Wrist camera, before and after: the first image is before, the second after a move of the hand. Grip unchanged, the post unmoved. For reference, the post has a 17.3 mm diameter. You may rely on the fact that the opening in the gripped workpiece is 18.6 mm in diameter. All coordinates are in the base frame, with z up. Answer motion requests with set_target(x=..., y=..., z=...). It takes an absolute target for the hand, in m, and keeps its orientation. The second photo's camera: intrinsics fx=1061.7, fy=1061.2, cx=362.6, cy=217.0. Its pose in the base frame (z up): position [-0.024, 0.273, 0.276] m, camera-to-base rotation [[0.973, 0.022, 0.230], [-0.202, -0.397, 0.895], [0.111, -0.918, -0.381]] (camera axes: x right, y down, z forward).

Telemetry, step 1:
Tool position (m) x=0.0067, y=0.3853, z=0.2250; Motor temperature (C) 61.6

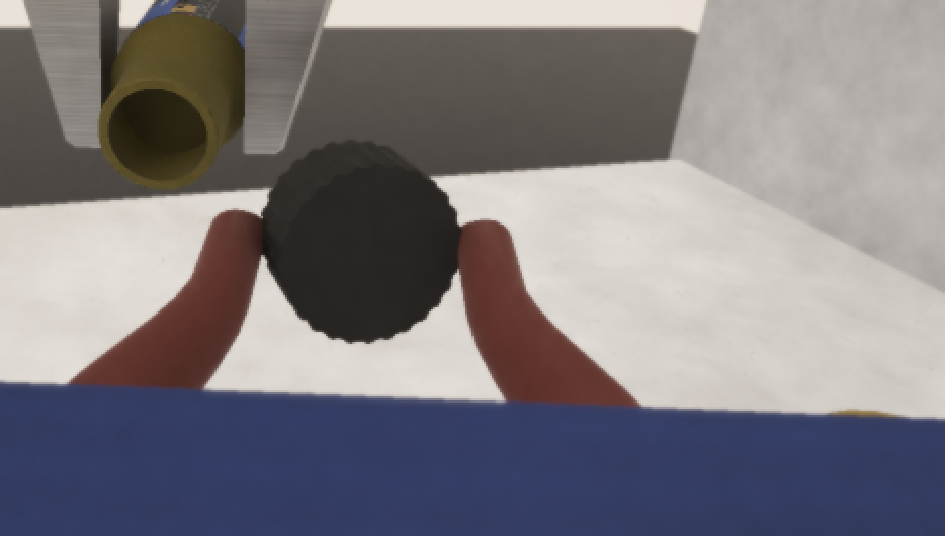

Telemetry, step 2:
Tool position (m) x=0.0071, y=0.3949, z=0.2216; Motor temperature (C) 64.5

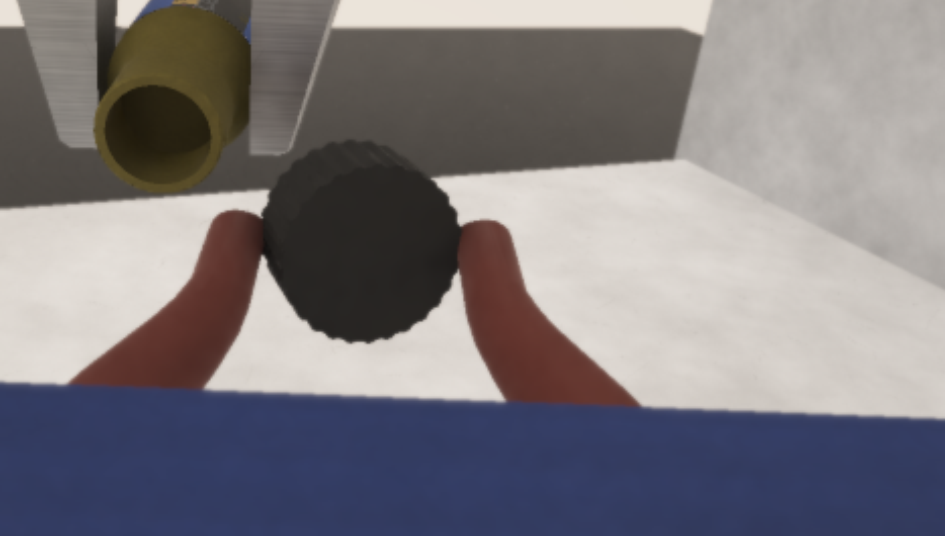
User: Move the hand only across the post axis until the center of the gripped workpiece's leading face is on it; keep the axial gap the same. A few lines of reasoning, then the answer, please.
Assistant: Now at x=0.0071, y=0.3949, z=0.2216
Move by x=-0.0257, y=0.0051, z=0.0074
x: 0.0071 - 0.0257 = -0.0186
y: 0.3949 + 0.0051 = 0.4000
z: 0.2216 + 0.0074 = 0.2290
So: set_target(x=-0.0186, y=0.4000, z=0.2290)
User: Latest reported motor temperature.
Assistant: 64.5 C
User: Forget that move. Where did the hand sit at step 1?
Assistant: x=0.0067, y=0.3853, z=0.2250
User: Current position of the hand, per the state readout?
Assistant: x=0.0071, y=0.3949, z=0.2216
